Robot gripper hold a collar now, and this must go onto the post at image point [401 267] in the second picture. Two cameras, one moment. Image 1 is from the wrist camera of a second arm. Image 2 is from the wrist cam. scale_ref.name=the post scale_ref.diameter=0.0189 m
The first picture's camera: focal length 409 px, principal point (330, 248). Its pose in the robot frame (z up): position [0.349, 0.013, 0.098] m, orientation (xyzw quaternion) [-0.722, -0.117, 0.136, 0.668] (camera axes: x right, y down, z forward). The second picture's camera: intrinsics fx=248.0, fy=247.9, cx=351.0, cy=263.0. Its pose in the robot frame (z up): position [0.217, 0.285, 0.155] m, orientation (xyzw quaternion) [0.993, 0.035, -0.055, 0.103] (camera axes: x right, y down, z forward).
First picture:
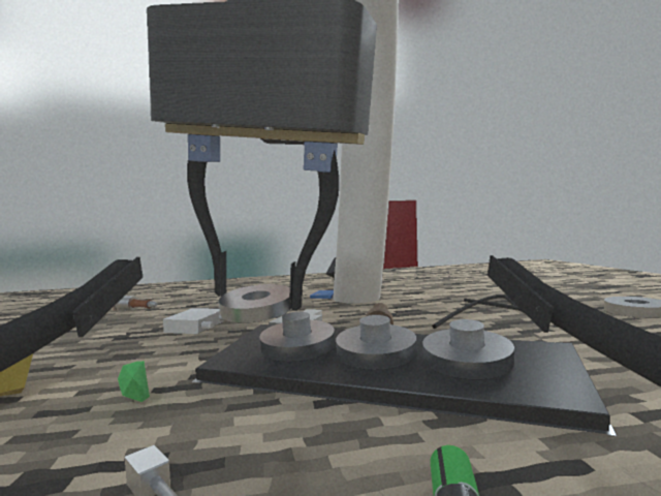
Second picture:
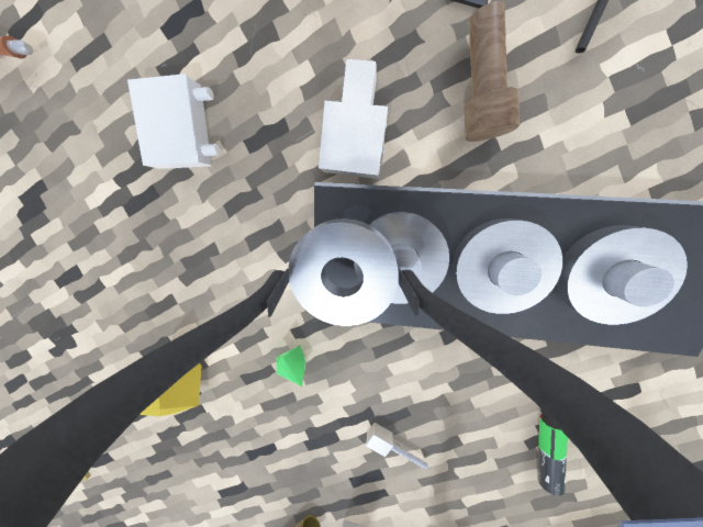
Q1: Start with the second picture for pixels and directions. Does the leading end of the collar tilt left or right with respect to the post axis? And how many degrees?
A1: 1° left
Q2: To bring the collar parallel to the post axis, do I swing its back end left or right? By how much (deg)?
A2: 1° left
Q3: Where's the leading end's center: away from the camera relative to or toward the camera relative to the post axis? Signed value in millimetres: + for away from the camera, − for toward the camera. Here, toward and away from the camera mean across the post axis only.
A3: +3.2
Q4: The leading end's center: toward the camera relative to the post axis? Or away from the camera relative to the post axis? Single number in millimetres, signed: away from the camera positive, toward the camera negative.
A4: +3.2
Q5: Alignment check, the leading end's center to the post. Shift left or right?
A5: right
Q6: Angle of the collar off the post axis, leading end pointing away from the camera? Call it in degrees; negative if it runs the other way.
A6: -3
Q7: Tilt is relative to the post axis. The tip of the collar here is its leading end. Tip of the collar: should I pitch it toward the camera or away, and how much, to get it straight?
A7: Away, 3°
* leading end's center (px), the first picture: (257, 308)
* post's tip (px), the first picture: (295, 315)
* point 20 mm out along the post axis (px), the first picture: (293, 287)
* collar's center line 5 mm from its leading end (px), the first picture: (256, 301)
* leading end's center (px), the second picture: (345, 270)
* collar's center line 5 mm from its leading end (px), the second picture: (343, 273)
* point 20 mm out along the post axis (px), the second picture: (405, 282)
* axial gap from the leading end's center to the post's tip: 4.6 mm
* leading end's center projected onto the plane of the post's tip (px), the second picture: (346, 267)
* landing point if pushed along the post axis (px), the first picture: (258, 315)
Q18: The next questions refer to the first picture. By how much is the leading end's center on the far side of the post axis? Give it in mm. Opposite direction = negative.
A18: +11.6
